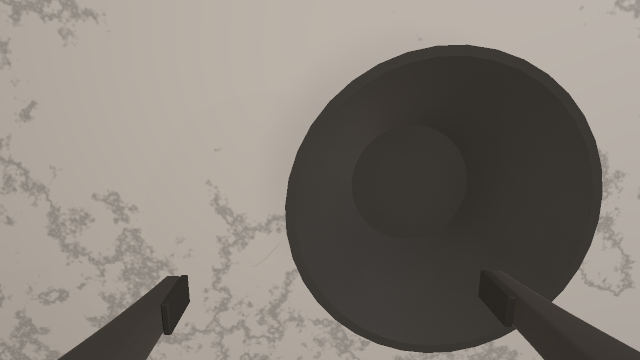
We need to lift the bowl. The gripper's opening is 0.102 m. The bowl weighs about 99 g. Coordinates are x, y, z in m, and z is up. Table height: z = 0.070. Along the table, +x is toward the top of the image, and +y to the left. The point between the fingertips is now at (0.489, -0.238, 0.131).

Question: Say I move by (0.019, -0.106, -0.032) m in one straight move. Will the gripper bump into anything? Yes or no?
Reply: Yes
